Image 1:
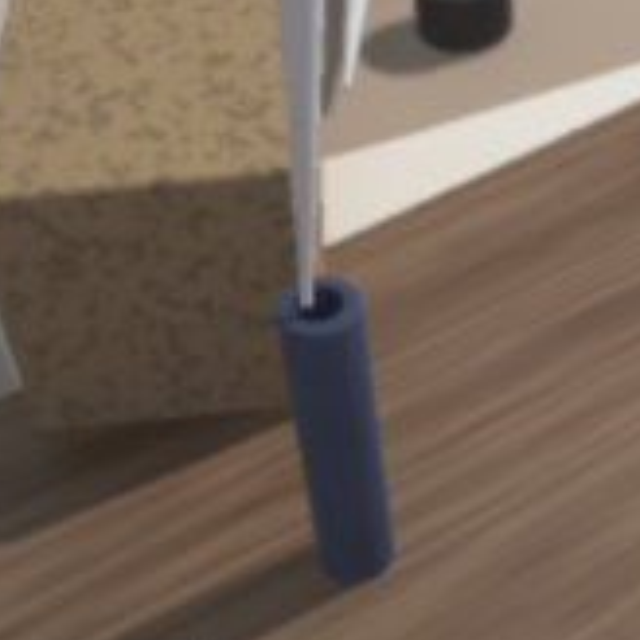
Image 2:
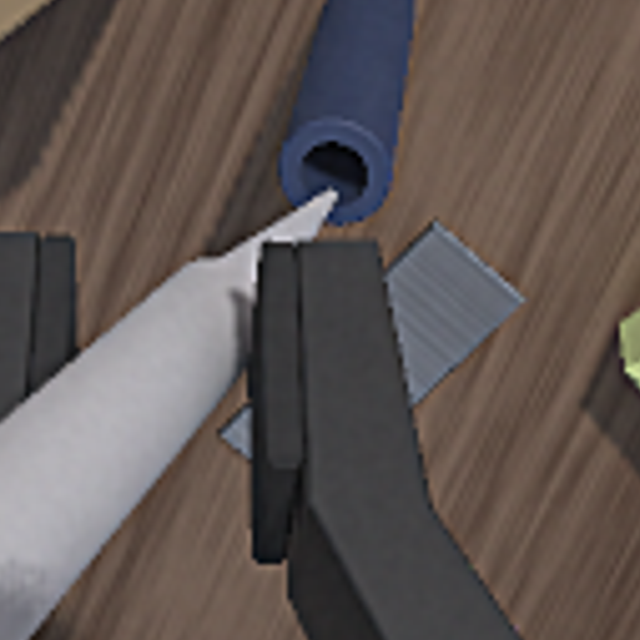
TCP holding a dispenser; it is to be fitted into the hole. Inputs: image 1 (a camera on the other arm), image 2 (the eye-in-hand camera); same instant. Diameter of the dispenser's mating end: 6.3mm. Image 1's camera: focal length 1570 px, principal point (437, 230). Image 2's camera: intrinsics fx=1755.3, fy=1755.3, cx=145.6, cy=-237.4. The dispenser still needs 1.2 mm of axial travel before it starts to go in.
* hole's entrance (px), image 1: (317, 304)
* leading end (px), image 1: (306, 304)
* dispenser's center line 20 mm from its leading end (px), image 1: (303, 160)
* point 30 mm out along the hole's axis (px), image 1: (288, 115)
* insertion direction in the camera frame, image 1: [0.06, 0.76, 0.65]
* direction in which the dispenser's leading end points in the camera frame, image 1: [-0.02, 0.90, 0.44]
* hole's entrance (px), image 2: (334, 174)
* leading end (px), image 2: (330, 196)
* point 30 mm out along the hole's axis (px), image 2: (300, 326)
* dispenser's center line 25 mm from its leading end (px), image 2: (279, 248)
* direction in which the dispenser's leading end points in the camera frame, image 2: [0.27, 0.06, 0.96]
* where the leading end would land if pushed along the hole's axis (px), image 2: (331, 191)
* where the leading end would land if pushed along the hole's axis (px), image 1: (307, 311)
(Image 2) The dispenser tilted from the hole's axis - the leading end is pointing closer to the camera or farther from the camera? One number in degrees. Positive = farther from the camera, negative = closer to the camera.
+14
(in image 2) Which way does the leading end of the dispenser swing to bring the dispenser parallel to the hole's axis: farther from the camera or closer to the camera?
closer
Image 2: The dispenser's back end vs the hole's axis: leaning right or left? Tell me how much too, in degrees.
8° left
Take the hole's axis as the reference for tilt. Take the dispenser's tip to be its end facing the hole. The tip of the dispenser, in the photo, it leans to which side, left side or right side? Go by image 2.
right
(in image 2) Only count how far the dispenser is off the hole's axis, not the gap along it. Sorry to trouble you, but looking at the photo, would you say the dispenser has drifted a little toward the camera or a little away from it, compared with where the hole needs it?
away
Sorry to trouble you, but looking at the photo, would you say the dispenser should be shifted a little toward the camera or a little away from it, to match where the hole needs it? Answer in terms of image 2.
toward
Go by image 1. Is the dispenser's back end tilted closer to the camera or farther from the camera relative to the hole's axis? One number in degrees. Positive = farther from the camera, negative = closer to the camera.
+14
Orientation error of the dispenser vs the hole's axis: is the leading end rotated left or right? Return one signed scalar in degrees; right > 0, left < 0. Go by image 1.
-7
